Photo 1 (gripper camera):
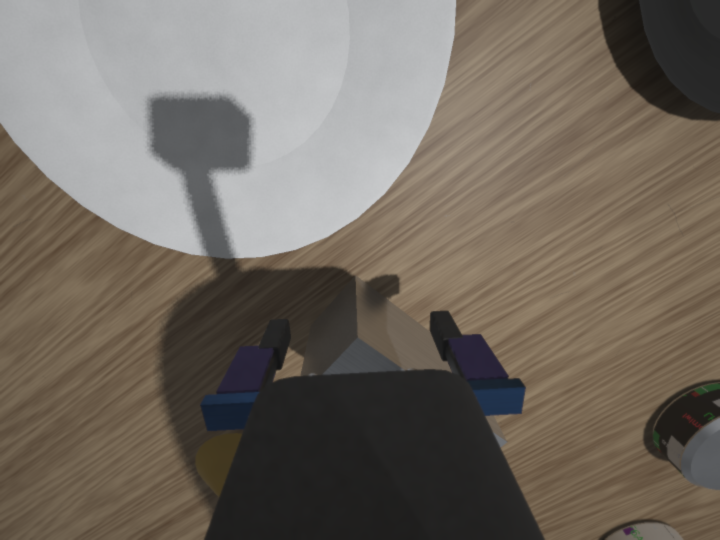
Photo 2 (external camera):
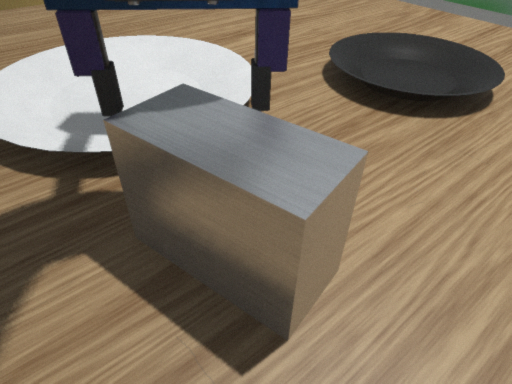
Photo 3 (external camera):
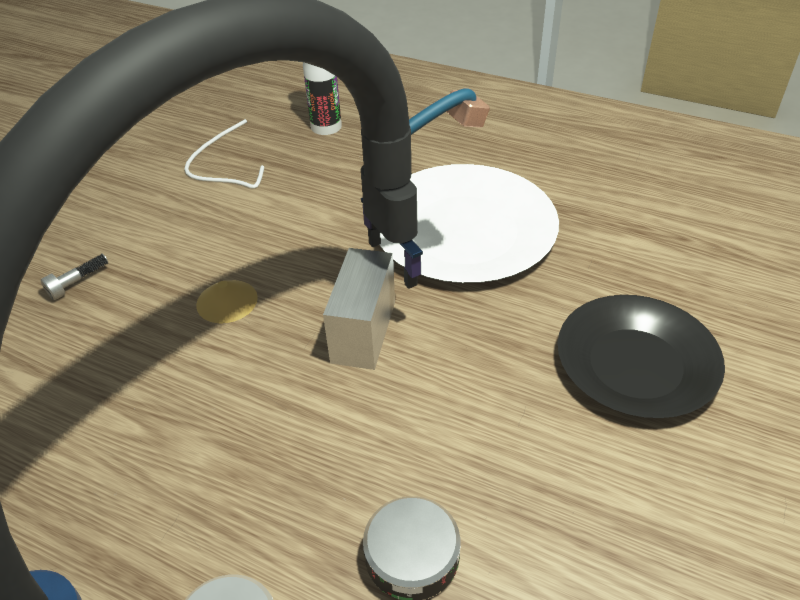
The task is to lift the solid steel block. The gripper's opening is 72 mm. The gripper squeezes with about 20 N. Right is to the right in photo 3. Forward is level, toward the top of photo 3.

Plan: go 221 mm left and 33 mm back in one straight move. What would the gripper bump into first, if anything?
The solid steel block
